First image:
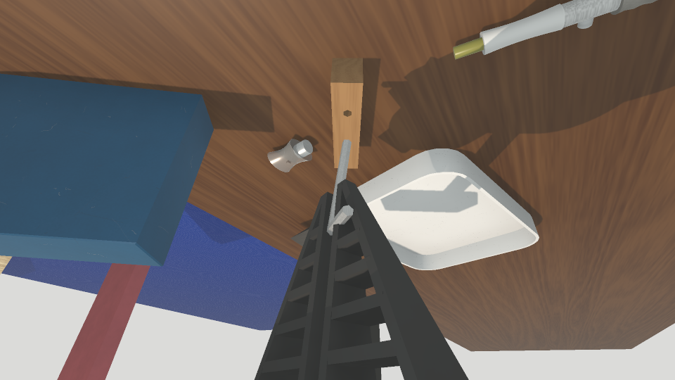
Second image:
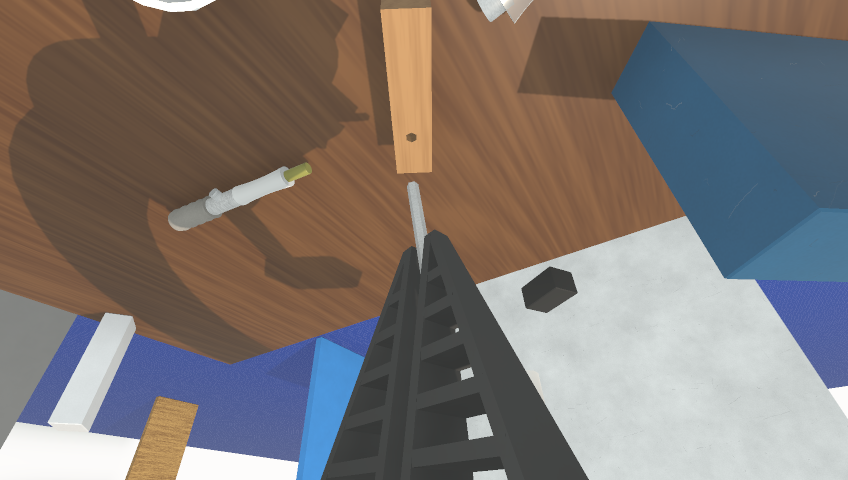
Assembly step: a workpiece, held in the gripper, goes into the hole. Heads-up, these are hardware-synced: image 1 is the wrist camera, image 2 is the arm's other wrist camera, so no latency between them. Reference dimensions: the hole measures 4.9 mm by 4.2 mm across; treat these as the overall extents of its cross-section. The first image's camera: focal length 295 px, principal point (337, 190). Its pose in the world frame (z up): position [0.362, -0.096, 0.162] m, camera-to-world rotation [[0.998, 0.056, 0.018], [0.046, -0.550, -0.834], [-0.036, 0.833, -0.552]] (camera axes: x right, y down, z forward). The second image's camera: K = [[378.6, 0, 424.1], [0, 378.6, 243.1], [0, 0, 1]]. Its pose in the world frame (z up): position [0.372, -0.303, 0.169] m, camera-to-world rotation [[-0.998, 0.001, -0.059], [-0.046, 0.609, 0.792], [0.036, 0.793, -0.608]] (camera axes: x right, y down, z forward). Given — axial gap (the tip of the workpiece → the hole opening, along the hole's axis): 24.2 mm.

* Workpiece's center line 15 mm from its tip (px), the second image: (417, 214)
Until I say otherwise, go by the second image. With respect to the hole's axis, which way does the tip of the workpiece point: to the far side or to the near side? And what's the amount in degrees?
Near side, 1 degree
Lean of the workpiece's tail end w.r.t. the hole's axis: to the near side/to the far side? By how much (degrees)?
Far side, 1 degree
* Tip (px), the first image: (346, 142)
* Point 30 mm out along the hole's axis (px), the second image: (412, 188)
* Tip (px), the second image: (412, 185)
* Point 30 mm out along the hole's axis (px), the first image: (346, 156)
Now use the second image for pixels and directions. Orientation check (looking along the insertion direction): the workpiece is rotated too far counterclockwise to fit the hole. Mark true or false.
False
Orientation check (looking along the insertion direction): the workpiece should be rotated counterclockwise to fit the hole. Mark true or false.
True
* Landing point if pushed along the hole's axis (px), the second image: (411, 144)
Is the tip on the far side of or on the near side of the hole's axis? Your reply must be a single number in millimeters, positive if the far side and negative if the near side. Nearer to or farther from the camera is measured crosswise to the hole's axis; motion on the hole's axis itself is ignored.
3.7
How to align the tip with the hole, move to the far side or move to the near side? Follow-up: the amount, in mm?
Near side, 3.7 mm
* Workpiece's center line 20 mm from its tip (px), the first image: (341, 174)
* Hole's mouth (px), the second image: (411, 137)
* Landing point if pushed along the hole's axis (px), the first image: (347, 108)
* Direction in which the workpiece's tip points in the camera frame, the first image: [0.14, -0.82, 0.56]
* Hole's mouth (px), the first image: (347, 113)
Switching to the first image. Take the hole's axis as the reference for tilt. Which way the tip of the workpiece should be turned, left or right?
It should be turned to the left.
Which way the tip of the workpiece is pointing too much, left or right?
It points too much to the right.
